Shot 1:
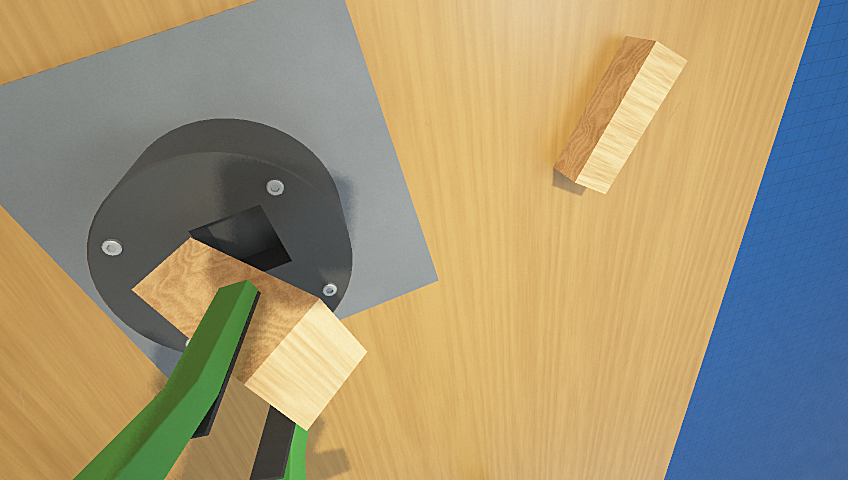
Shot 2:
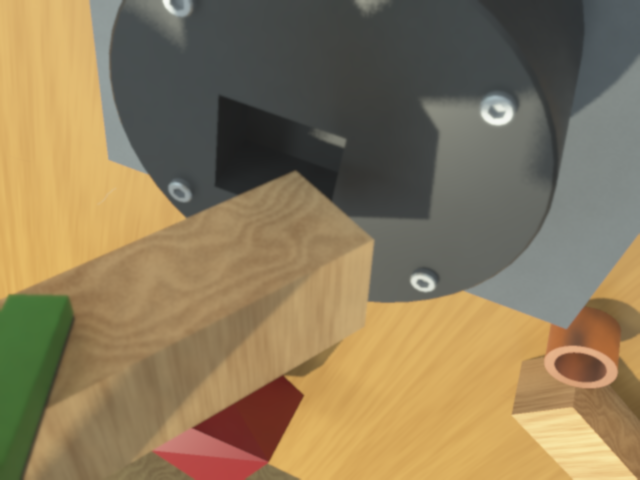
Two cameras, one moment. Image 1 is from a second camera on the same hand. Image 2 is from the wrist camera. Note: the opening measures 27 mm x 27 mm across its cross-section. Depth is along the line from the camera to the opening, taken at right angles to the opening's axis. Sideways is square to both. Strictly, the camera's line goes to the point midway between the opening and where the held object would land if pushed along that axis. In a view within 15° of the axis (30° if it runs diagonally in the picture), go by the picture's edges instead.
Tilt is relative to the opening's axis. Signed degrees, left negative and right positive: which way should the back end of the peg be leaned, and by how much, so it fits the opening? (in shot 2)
+33°
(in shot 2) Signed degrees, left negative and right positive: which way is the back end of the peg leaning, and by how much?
-33°
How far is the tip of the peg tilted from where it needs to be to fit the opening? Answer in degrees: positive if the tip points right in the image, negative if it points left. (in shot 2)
+33°
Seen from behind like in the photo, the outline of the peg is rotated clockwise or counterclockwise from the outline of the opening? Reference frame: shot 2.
counterclockwise
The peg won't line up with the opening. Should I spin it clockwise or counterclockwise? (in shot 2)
Spin it 10° clockwise.
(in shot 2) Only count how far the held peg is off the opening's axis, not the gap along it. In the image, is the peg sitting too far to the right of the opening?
Yes
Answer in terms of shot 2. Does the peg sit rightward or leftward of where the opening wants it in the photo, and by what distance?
Rightward, 17.8 mm
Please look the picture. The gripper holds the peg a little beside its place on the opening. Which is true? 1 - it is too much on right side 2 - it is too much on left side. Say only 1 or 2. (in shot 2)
1
